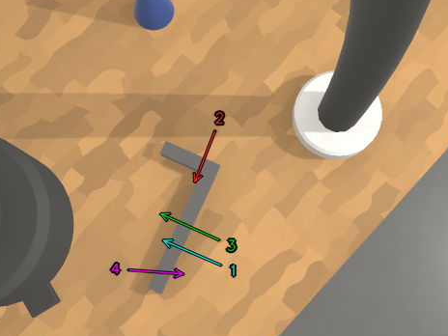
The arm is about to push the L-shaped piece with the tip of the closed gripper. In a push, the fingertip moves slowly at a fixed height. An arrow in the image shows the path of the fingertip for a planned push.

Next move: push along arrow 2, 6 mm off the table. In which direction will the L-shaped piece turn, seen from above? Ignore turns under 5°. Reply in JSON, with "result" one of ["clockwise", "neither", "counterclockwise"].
{"result": "neither"}
